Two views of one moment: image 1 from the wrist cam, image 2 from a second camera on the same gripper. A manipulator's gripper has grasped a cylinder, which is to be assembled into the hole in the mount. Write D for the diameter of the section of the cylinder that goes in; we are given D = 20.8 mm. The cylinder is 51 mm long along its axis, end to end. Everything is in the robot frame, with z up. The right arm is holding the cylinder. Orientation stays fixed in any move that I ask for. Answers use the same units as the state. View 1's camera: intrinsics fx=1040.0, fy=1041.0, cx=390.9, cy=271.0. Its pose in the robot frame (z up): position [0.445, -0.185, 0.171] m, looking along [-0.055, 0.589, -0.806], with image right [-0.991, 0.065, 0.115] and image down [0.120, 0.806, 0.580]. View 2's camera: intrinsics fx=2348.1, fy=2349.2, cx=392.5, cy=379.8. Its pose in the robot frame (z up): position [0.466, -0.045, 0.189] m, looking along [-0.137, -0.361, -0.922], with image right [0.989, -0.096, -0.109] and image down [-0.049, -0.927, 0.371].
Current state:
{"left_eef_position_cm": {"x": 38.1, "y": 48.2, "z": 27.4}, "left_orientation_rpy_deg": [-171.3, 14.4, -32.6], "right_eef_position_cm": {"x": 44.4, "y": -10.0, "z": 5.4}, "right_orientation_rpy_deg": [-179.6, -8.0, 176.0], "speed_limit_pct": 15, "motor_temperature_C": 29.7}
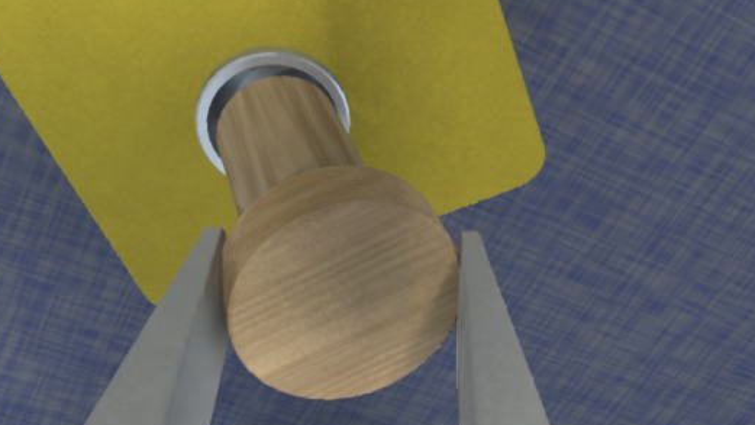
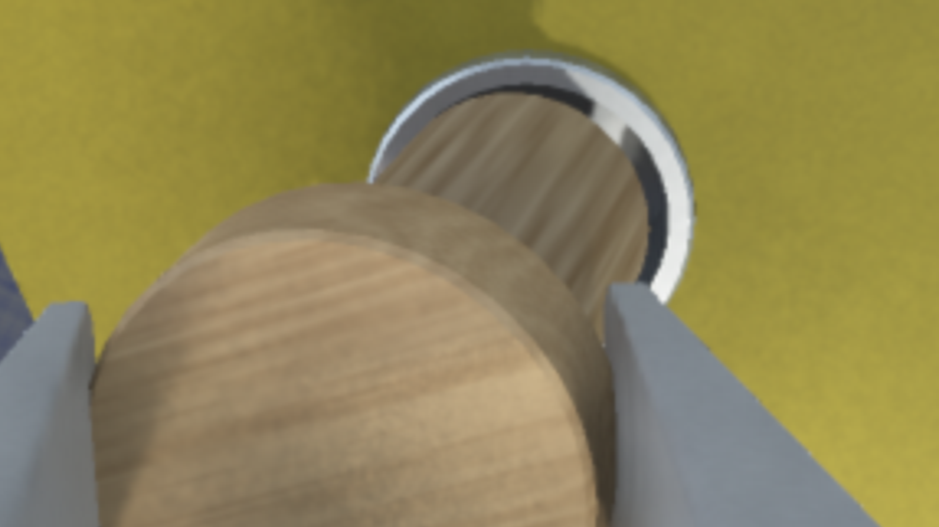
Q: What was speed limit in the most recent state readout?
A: 15%

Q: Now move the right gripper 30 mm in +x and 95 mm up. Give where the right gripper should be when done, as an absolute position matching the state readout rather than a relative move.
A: {"x": 47.4, "y": -10.0, "z": 14.9}
